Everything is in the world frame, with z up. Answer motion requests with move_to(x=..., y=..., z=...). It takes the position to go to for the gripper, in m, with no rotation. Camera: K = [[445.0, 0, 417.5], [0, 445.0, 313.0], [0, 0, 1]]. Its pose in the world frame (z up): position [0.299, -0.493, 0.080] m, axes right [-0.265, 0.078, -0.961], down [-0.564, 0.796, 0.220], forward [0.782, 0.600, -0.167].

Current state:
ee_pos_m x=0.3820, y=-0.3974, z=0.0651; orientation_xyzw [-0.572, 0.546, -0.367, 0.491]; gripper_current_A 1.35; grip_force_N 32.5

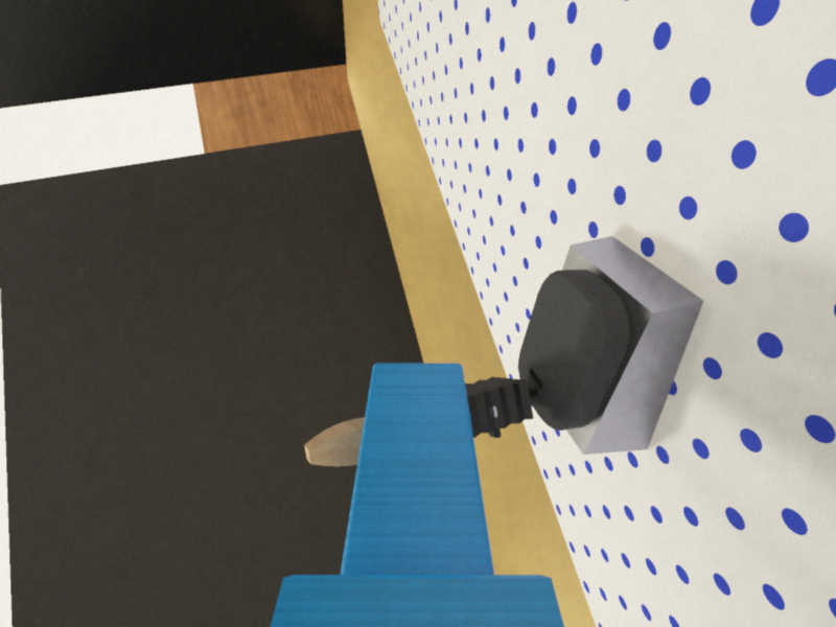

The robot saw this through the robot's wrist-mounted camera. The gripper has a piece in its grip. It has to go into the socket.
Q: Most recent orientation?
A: [-0.572, 0.546, -0.367, 0.491]

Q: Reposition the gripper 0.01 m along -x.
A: move_to(x=0.3720, y=-0.3974, z=0.0651)
